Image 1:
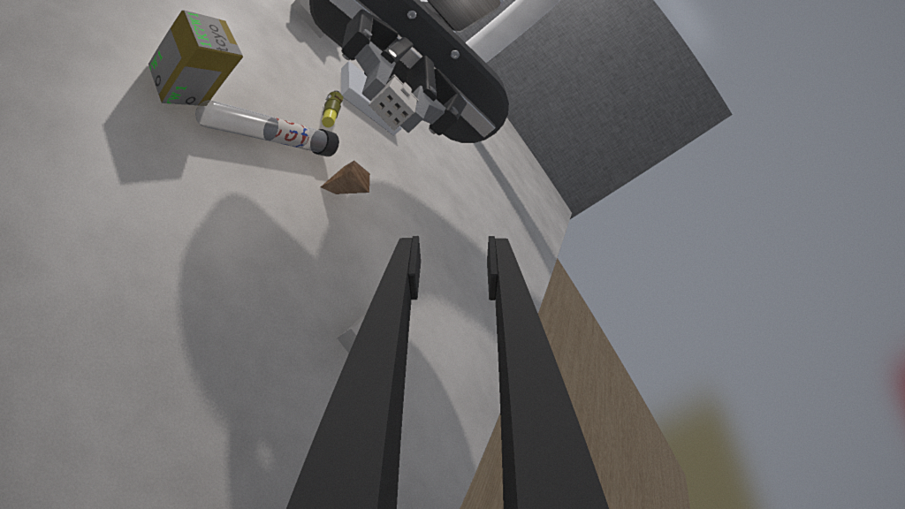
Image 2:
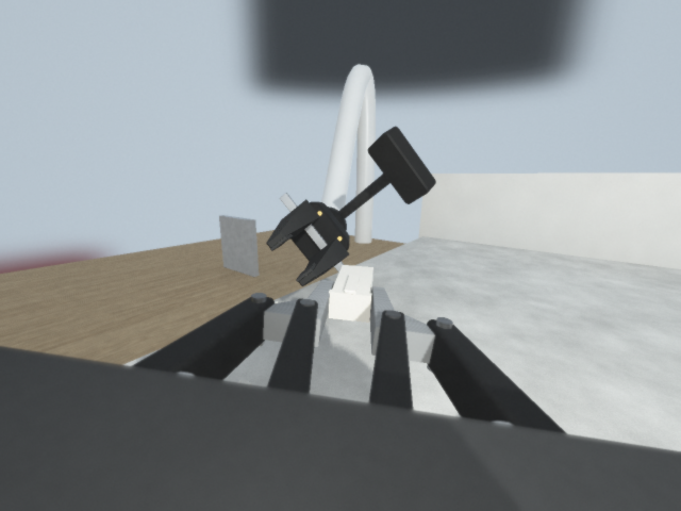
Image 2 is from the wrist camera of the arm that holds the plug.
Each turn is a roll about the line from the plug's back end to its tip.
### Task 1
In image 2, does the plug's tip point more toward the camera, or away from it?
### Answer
away
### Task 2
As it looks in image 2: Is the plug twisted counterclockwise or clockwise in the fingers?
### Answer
counterclockwise
